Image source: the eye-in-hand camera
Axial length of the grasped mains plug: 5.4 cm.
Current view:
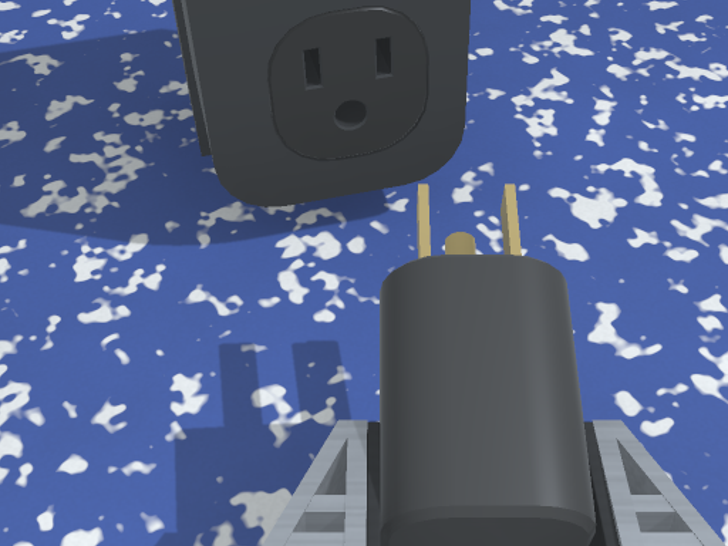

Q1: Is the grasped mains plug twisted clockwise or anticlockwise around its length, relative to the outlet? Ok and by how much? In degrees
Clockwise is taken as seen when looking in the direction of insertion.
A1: 0°

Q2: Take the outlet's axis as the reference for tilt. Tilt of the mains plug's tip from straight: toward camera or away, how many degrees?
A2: Toward, 7°

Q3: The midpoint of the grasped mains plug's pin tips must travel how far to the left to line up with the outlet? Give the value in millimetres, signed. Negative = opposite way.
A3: 8.7

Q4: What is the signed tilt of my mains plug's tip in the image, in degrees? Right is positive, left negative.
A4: 17°

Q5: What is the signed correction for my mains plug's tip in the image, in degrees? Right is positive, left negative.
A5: -17°
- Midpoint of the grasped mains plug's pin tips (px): [462, 216]
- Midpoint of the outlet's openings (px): [349, 88]
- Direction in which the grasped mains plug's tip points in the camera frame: [0.00, -0.84, 0.55]
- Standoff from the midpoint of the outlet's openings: 38.2 mm
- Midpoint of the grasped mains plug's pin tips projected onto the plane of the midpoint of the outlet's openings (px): [399, 79]
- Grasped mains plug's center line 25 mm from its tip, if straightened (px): [516, 333]
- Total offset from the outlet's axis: 9.1 mm
